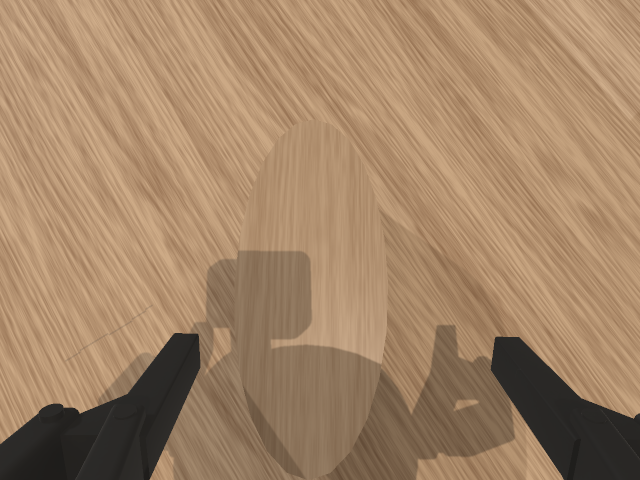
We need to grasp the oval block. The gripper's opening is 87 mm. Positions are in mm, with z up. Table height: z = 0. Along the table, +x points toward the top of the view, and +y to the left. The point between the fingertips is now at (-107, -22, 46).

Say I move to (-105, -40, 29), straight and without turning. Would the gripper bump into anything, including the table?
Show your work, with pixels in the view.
Path of the gripper's tip: (346, 352) to (397, 349)
Height above the table: 46 mm to 29 mm
After 15 mm, a finger hits the oval block at (239, 334).
Answer: Yes.
